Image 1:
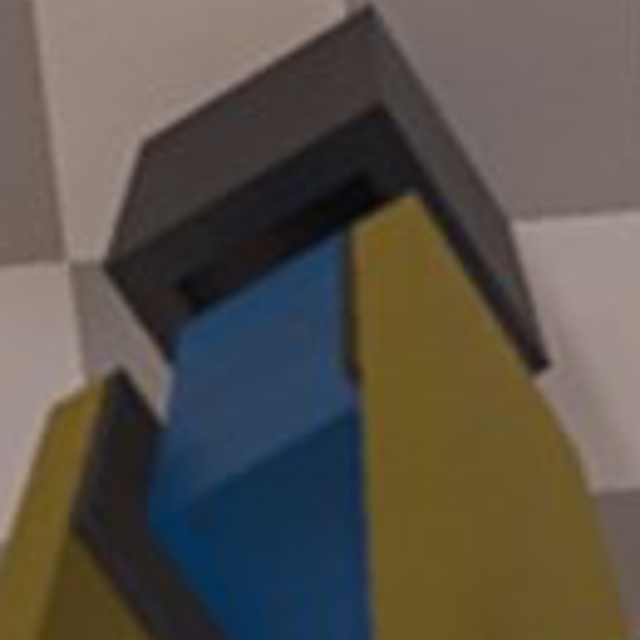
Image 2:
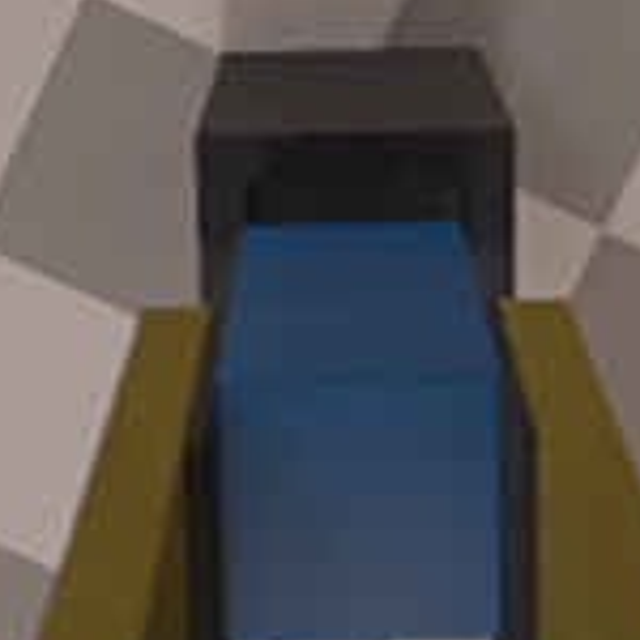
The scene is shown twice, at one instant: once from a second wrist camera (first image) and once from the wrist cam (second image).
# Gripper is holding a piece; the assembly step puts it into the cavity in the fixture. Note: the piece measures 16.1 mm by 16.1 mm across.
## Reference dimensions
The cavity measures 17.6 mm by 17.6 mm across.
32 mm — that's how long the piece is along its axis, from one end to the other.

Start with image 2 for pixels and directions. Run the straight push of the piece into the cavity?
Yes. It's lined up and straight, so slide it straight in.
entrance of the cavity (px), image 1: (328, 317)
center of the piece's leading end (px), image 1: (333, 359)
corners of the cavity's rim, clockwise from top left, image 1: (171, 283), (365, 168), (483, 351), (292, 461)
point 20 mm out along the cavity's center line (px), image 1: (329, 421)
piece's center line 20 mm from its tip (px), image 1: (335, 477)
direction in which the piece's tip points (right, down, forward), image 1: [0.01, -0.26, 0.97]
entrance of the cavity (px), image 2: (357, 286)
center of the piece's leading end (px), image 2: (353, 327)
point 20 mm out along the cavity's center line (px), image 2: (362, 378)
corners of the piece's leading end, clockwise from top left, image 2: (243, 225), (459, 221), (461, 426), (249, 431)
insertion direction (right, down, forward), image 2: [-0.01, -0.17, 0.99]
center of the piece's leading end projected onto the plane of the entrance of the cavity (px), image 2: (352, 287)
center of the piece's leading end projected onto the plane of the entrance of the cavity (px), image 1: (332, 314)
